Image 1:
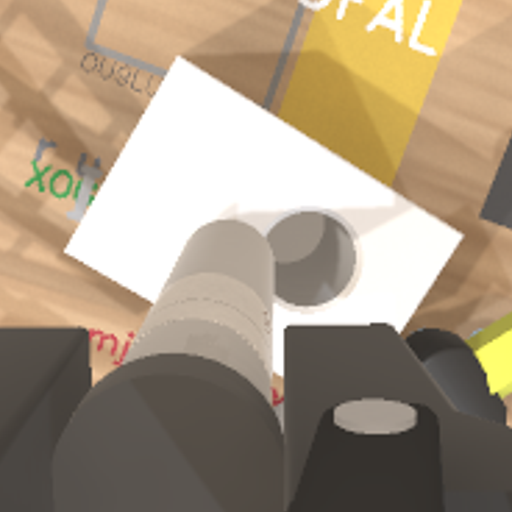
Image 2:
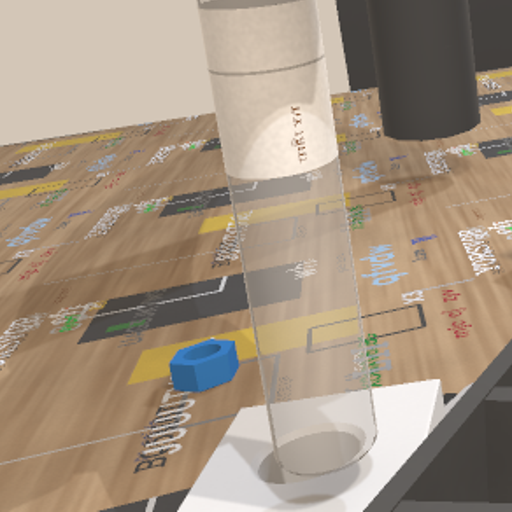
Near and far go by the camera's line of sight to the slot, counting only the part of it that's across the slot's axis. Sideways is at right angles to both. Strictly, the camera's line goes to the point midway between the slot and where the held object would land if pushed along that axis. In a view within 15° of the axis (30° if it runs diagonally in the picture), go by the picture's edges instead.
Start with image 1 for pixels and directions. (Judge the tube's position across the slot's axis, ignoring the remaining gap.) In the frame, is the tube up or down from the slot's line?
It's up from the line in the frame.
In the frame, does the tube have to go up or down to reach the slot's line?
It has to go down in the frame.
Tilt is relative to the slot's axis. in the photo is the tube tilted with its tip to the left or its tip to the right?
right
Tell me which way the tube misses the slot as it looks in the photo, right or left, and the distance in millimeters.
Left, 13.4 millimeters
